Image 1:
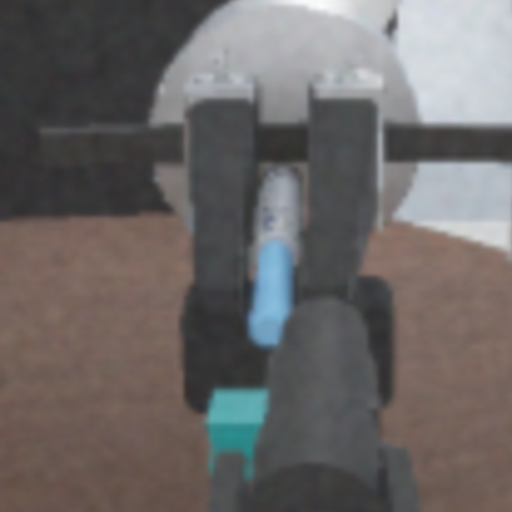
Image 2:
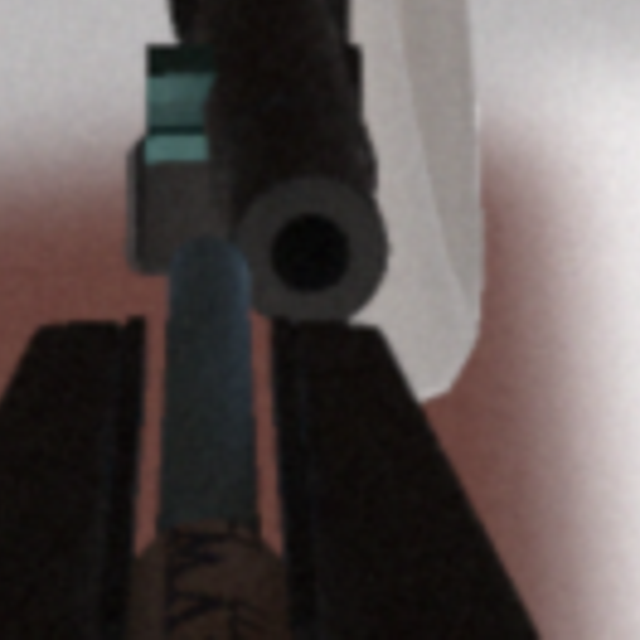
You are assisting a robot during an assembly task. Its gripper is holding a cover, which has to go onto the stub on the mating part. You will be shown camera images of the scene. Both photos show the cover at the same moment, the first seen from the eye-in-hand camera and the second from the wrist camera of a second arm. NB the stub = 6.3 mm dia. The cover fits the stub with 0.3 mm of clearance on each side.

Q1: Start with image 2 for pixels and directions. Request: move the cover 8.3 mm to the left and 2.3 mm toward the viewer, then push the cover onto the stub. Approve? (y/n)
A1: No. Tilt the cover's tail end 2° to the right, pivoting on its leading end. Then make that move, and guide it straight on.

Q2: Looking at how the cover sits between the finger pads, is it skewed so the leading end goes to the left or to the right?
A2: right
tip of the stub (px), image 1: [270, 331]
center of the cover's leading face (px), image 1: [323, 336]
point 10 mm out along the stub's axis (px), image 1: [268, 357]
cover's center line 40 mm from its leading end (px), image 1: [315, 471]
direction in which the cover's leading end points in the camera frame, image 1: [-0.09, -0.48, 0.87]
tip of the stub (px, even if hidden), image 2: [208, 271]
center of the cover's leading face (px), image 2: [310, 254]
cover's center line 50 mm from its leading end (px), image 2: [263, 29]
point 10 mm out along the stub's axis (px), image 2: [208, 212]
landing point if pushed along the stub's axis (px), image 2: [315, 292]
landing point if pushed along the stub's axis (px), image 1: [323, 321]

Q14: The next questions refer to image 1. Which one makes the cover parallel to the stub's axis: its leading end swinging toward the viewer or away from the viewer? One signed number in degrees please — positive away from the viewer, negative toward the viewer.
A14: 1

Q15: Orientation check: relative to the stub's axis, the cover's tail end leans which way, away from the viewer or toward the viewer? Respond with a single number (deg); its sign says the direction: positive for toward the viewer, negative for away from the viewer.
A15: -1
